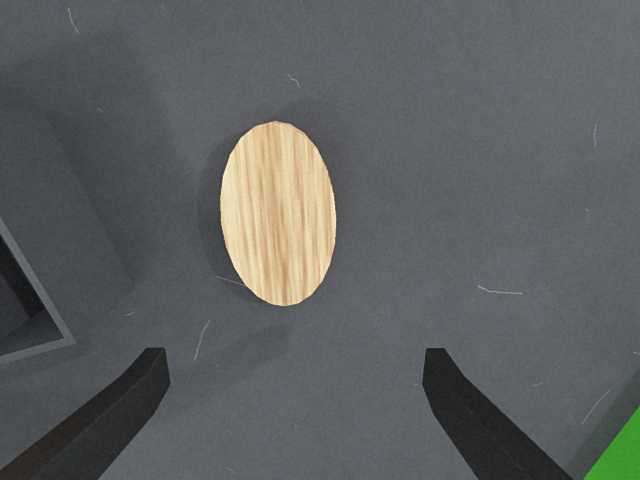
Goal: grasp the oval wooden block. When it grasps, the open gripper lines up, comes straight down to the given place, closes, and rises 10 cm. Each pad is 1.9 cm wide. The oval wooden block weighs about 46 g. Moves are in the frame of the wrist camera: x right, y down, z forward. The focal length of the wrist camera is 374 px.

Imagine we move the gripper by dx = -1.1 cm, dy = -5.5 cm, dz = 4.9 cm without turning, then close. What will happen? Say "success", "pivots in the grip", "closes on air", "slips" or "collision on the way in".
success

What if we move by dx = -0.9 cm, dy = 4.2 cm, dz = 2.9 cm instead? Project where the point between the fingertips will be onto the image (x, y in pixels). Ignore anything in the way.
(282, 430)

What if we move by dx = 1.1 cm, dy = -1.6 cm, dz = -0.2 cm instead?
(322, 331)

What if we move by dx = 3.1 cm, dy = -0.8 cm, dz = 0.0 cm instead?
(368, 348)

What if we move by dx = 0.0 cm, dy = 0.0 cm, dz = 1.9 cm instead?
(298, 353)

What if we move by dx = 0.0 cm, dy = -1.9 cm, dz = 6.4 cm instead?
(302, 298)

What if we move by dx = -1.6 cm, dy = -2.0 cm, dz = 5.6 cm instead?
(275, 299)
